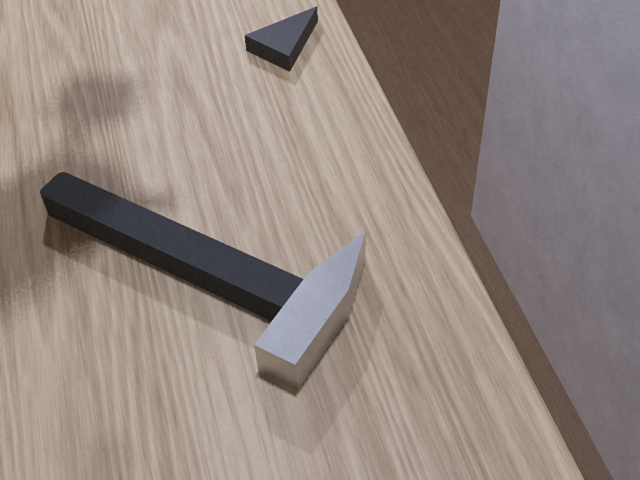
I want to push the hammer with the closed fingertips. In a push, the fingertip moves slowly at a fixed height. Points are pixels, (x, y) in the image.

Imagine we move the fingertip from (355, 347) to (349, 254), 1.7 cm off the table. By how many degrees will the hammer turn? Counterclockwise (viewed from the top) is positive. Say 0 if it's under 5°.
13
